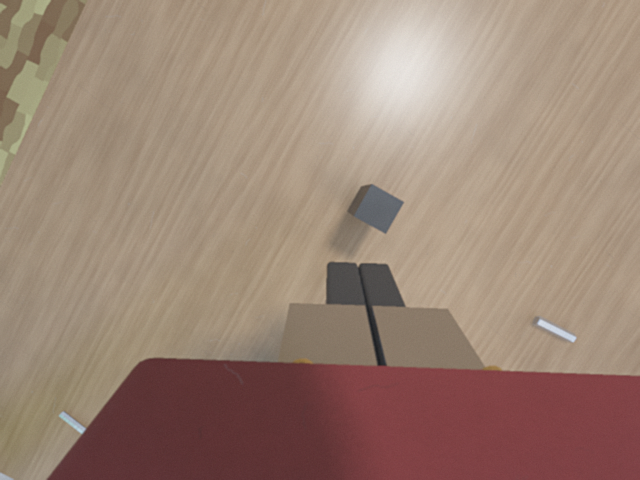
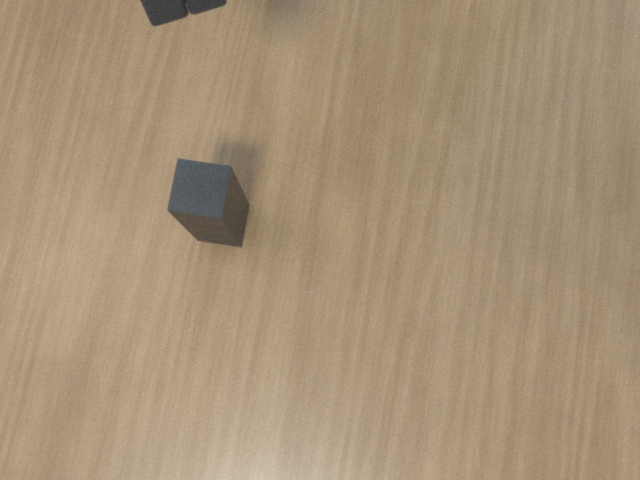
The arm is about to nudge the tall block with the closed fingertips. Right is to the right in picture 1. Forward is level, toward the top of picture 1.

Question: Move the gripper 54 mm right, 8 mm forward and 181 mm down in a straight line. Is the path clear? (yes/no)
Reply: no
